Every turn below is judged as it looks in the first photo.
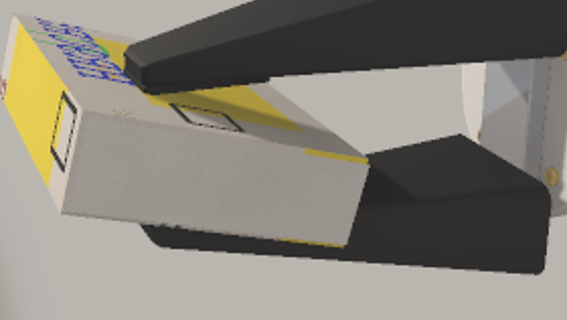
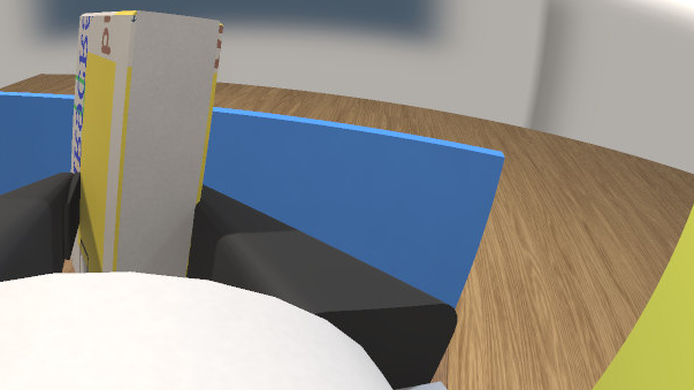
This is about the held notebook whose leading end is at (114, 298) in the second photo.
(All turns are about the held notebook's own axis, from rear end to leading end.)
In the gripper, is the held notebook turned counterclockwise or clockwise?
Clockwise

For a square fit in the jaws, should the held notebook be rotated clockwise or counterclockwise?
Counterclockwise

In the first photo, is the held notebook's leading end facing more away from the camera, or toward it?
Toward
